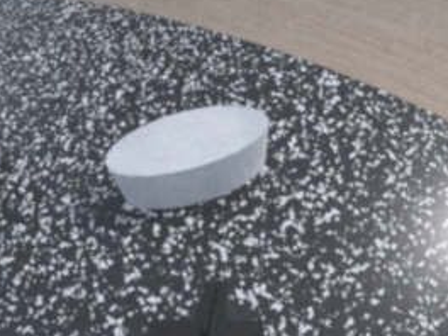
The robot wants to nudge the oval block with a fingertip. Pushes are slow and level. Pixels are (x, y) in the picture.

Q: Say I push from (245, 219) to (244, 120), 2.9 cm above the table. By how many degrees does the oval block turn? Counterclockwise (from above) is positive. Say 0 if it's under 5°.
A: 29
